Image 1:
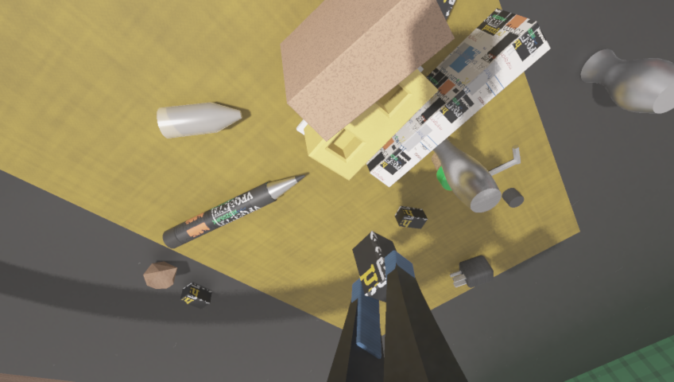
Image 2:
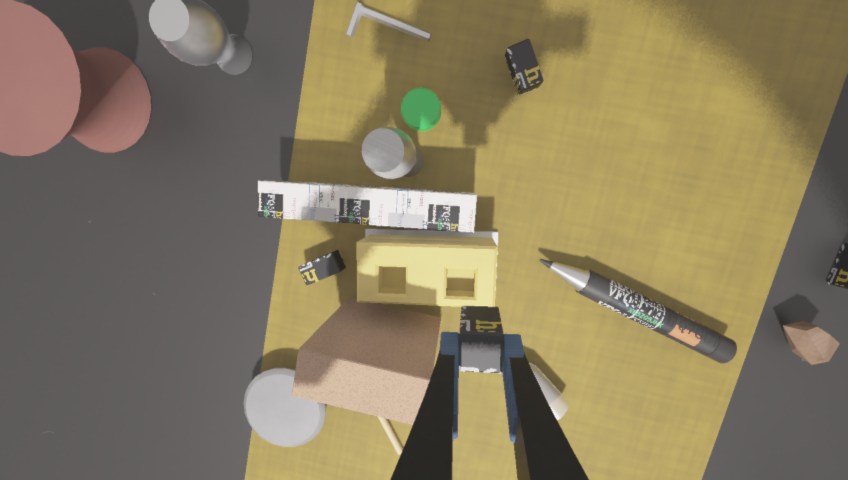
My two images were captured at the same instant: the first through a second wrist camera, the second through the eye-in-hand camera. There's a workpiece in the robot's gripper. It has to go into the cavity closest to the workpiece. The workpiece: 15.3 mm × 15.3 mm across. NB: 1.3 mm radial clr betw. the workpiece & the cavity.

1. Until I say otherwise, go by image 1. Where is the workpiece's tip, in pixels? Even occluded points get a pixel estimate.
(371, 243)

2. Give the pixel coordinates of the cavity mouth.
(345, 145)

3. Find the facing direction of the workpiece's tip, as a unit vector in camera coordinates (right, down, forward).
[-0.17, -0.60, 0.78]

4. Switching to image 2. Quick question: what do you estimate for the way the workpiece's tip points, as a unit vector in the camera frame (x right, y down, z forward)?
[0.12, -0.16, 0.98]

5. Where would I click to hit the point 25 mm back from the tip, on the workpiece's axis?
(480, 347)

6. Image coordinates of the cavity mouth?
(460, 283)

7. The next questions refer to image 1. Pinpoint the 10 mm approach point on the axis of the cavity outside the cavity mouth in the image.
(348, 153)

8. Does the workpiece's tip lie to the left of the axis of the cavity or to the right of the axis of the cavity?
Left

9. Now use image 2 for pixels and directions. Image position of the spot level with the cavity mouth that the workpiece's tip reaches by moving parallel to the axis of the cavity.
(473, 276)

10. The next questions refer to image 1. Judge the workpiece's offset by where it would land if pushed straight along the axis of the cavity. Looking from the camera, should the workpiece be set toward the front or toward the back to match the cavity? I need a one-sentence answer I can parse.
It should be set toward the front.

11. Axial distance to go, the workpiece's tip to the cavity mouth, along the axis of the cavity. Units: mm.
82.7 mm

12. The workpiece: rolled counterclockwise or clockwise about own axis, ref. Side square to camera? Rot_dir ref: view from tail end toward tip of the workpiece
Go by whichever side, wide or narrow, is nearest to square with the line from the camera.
Counterclockwise

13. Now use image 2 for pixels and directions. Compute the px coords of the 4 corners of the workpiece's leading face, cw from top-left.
(463, 306), (495, 307), (495, 338), (463, 336)

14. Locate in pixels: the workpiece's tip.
(479, 322)

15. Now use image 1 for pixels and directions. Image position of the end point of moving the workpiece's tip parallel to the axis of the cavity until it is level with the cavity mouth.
(342, 157)

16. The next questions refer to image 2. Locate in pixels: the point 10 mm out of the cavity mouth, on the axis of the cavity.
(460, 287)

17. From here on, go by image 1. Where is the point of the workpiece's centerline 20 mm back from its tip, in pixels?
(382, 275)
